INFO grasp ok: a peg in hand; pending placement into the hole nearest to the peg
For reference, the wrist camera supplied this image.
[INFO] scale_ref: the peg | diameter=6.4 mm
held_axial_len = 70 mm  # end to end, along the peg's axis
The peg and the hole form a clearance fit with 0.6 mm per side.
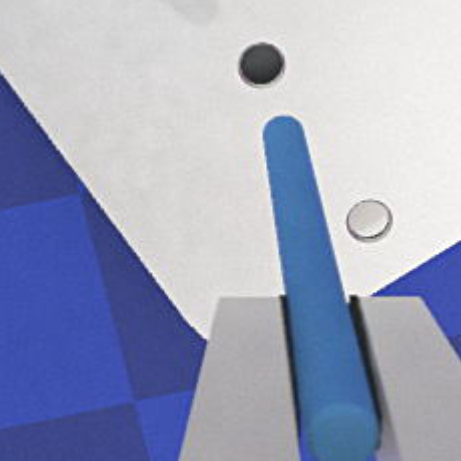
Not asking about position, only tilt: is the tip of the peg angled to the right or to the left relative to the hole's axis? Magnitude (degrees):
1 degree right
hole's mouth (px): (261, 65)
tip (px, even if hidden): (283, 133)
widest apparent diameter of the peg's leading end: 35 px
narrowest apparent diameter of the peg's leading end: 32 px
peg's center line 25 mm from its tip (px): (297, 207)
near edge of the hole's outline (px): (257, 46)
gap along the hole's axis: 33.2 mm
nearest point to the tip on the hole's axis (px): (276, 134)
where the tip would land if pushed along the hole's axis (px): (267, 65)
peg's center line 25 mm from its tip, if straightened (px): (300, 207)
